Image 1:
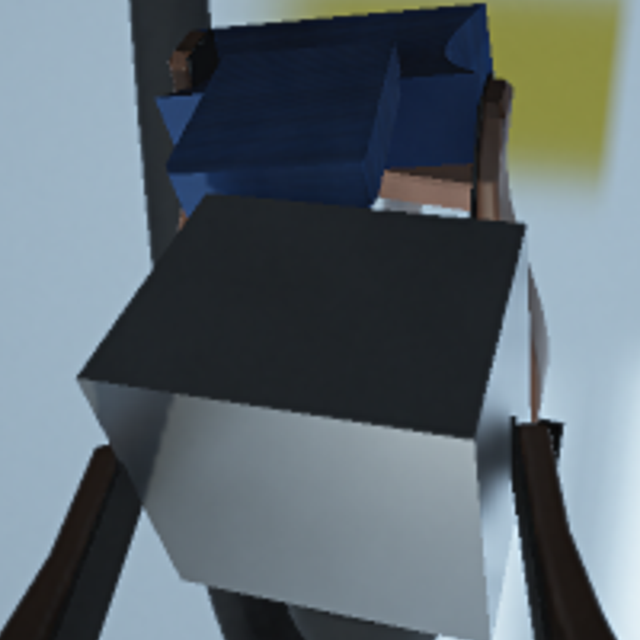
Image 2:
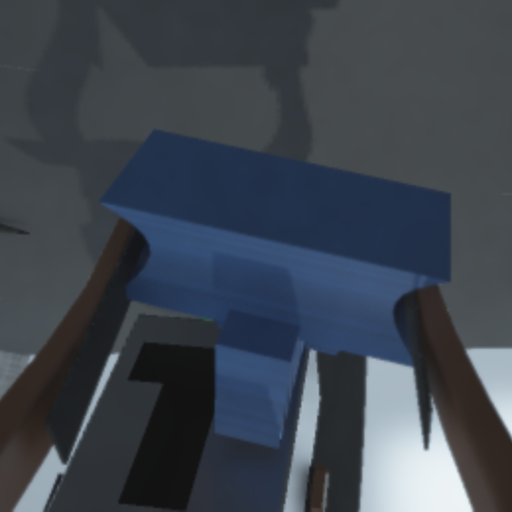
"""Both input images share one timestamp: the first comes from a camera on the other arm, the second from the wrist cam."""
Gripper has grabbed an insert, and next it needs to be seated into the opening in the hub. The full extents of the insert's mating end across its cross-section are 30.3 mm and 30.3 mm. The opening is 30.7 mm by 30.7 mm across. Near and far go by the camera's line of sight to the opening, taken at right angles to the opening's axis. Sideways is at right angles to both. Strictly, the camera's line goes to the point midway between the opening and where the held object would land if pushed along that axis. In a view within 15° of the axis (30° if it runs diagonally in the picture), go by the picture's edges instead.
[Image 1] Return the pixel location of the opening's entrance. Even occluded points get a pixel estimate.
(396, 320)

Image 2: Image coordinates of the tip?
(268, 368)

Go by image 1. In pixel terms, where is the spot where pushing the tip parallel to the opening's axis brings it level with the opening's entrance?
(278, 261)

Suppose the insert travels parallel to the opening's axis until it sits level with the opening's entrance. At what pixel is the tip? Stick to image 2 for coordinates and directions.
(269, 377)

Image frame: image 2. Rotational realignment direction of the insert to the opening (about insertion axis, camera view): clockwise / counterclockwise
counterclockwise

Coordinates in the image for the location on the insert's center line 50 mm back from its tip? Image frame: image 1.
(343, 71)

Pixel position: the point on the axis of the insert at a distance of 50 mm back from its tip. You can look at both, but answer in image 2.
(284, 215)

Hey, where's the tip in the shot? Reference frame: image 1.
(288, 243)

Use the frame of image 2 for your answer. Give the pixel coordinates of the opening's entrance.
(181, 418)

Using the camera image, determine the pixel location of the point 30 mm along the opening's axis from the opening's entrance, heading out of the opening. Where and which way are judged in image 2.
(152, 338)

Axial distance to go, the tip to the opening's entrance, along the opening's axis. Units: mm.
4.1 mm

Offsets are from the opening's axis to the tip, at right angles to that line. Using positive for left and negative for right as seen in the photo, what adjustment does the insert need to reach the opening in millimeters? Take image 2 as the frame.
+19.9 mm

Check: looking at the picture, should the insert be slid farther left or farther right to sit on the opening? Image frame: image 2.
Farther left

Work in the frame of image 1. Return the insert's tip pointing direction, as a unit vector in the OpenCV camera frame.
[-0.09, 0.64, -0.76]

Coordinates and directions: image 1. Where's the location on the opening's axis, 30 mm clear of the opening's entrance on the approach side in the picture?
(442, 197)
